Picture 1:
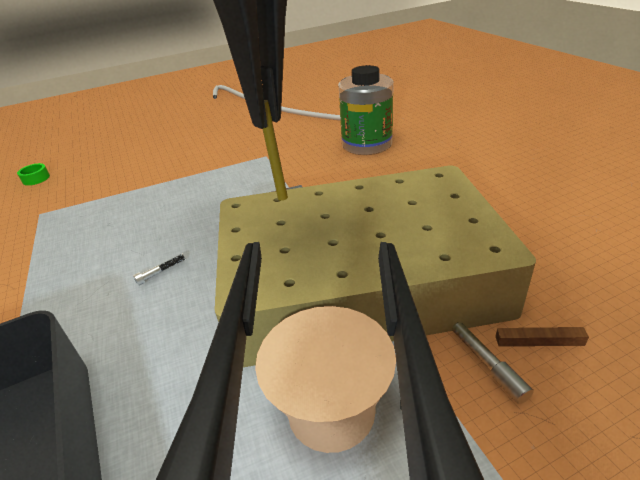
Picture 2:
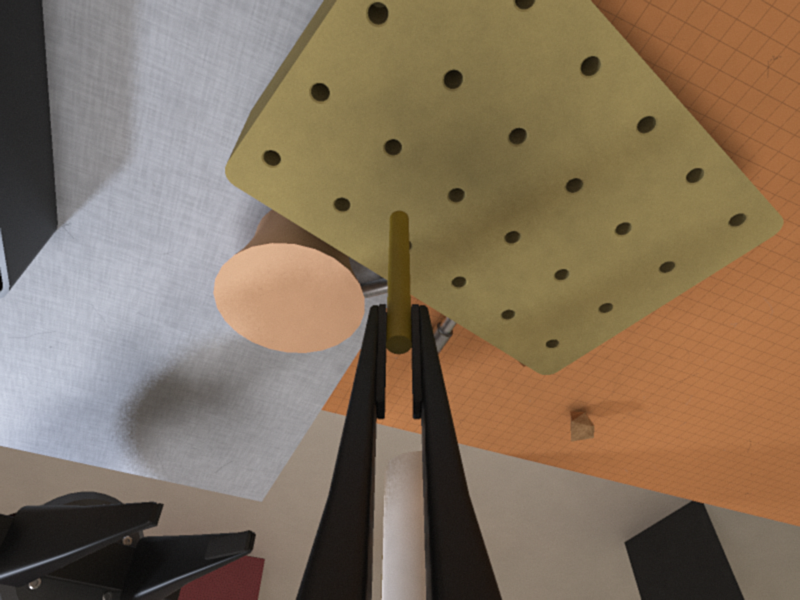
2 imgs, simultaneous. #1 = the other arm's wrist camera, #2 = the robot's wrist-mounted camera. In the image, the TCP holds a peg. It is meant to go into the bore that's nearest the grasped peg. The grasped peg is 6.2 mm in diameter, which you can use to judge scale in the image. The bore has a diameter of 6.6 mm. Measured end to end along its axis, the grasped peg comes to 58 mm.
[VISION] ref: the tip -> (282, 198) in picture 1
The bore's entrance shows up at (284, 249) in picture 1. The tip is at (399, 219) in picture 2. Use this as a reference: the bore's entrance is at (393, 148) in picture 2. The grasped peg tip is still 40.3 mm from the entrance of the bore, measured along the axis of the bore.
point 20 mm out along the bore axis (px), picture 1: (280, 225)
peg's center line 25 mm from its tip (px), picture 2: (399, 263)
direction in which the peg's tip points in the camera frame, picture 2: [0.00, -0.63, 0.78]
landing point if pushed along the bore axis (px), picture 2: (399, 156)
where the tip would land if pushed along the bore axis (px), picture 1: (291, 250)

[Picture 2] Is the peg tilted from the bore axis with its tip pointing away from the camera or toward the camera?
away

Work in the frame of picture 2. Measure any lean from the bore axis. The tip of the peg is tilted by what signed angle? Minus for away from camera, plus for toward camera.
-4°

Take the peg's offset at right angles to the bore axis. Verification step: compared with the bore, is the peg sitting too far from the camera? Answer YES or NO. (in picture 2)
YES

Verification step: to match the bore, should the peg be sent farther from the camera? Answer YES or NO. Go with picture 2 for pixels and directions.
NO

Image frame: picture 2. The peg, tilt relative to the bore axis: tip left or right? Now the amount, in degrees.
0 degrees

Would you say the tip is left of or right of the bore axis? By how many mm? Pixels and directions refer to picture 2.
2 mm right

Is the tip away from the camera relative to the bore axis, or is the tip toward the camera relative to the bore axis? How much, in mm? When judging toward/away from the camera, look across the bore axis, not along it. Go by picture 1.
1 mm toward

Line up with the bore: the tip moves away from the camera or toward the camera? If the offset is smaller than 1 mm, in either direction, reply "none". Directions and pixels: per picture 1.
away
